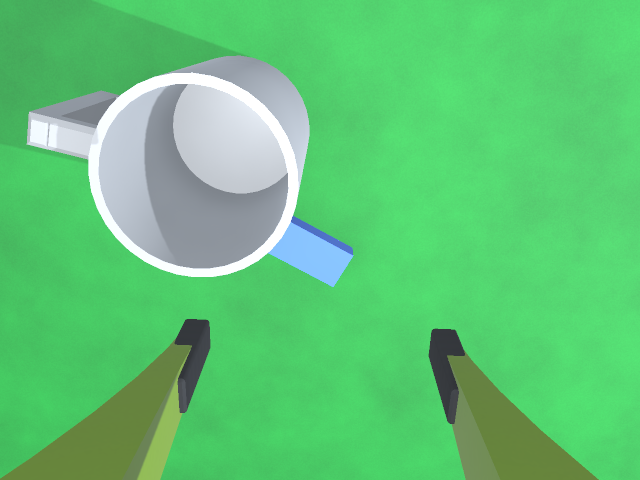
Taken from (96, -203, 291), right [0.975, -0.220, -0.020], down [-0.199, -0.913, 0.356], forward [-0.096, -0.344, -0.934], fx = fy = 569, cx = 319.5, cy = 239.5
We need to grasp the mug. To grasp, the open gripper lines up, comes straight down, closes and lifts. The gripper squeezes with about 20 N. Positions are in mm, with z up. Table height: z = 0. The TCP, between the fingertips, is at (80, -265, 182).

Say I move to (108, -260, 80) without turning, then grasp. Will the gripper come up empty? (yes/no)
yes
